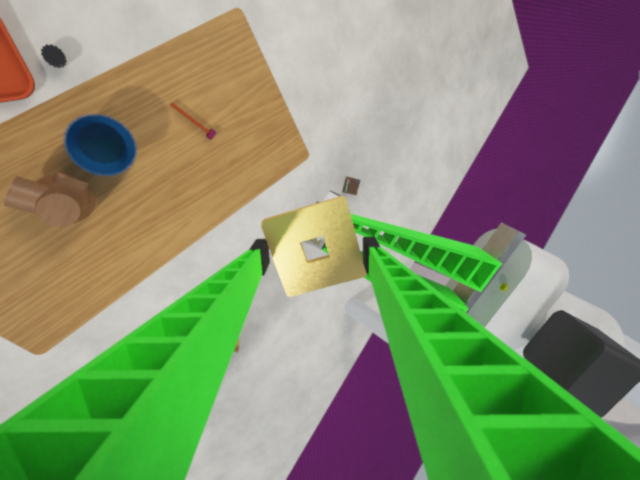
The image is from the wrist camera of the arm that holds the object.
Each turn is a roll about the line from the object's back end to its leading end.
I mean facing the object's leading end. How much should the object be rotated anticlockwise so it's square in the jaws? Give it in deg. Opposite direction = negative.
15

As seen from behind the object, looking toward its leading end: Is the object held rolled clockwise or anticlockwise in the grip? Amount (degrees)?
Anticlockwise, 15°

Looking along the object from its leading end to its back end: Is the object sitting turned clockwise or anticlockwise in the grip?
Clockwise

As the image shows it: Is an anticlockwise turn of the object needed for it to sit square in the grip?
No
